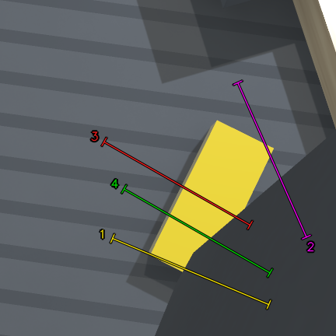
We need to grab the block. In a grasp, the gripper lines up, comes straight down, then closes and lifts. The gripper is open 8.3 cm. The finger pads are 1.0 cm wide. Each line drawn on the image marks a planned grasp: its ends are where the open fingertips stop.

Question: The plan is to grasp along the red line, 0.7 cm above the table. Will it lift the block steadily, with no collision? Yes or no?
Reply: Yes
